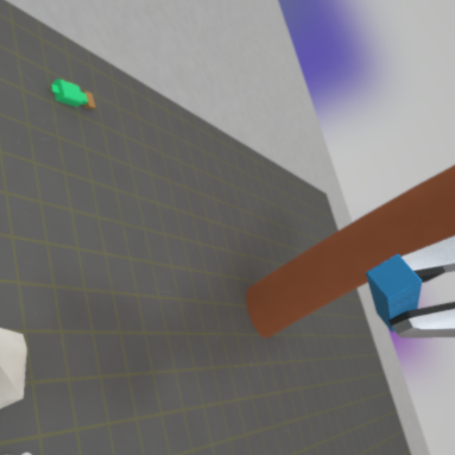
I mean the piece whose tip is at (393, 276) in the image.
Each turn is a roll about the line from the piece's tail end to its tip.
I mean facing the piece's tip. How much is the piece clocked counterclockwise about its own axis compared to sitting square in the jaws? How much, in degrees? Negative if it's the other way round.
10.2
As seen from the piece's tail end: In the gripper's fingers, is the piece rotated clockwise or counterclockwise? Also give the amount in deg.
10.2° clockwise
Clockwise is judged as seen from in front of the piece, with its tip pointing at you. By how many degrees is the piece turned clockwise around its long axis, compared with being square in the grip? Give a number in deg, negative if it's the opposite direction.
-10.2
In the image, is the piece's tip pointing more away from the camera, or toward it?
toward
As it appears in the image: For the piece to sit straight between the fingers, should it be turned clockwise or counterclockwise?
clockwise
